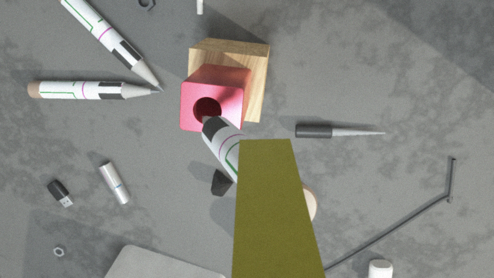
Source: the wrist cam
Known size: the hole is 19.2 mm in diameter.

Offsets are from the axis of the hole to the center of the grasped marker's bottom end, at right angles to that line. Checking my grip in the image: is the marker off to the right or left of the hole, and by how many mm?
Left, 2.3 mm

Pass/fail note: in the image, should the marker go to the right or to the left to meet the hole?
To the right

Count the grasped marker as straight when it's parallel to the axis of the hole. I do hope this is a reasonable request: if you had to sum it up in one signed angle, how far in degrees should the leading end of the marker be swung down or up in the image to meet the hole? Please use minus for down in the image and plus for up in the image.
+5°

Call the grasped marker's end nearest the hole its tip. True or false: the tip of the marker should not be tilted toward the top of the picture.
False

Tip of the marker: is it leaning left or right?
Left.

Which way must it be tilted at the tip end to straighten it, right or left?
right

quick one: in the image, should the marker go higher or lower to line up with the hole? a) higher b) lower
a

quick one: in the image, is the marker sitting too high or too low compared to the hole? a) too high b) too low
b
